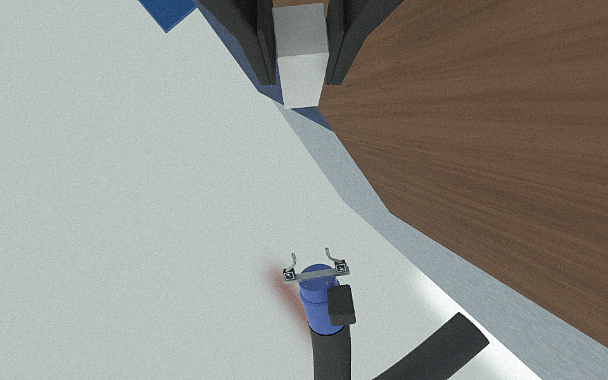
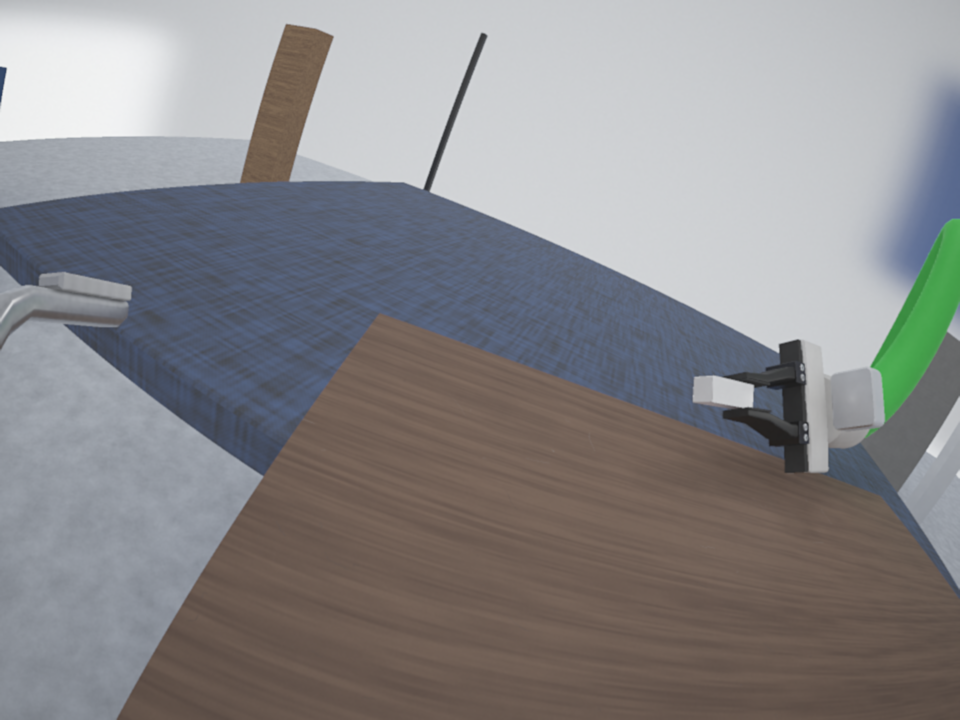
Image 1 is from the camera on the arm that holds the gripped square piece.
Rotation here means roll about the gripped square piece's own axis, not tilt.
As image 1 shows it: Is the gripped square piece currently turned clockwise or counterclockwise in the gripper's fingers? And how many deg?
6° counterclockwise

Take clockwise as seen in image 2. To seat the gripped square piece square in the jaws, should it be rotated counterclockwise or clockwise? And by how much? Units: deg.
6° counterclockwise
